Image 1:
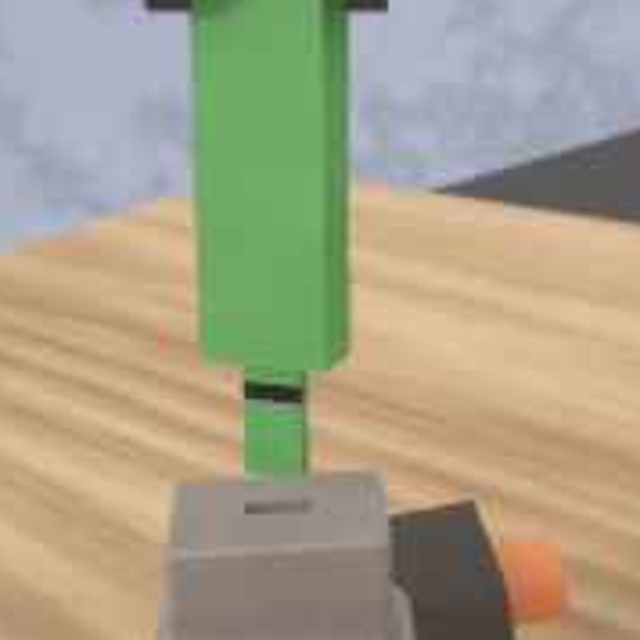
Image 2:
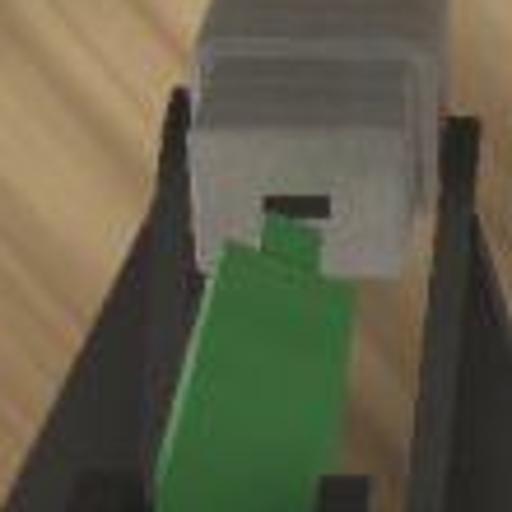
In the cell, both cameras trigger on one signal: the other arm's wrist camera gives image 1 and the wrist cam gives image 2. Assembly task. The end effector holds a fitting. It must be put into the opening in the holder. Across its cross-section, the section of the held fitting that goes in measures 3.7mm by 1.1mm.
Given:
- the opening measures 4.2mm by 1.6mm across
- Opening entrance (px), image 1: (278, 507)
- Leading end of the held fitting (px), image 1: (277, 473)
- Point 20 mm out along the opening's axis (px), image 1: (263, 189)
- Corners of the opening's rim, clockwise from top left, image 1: (243, 503), (312, 499), (312, 511), (243, 515)
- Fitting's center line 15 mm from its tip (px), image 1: (272, 231)
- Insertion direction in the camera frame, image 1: [0.01, 0.96, 0.28]
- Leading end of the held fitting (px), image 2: (293, 227)
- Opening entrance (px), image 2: (297, 206)
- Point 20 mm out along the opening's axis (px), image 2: (250, 410)
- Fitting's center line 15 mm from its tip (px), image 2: (265, 365)
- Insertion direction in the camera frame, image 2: [0.04, -0.39, 0.92]
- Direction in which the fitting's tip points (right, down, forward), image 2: [0.02, -0.34, 0.94]
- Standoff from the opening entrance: 0.23 cm
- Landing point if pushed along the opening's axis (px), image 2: (297, 207)
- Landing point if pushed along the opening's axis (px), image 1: (278, 507)

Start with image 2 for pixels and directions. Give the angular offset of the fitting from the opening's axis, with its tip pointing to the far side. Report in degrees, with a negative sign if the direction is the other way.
+3.7

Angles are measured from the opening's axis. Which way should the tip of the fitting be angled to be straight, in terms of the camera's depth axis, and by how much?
Toward the camera, 3.7°

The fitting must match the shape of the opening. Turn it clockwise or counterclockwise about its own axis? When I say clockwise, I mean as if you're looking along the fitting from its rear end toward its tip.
Counterclockwise

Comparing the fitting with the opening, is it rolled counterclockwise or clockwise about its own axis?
Clockwise

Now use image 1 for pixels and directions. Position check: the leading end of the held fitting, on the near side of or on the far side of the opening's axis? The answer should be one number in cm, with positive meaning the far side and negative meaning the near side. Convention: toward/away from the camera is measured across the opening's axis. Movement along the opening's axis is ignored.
0.00
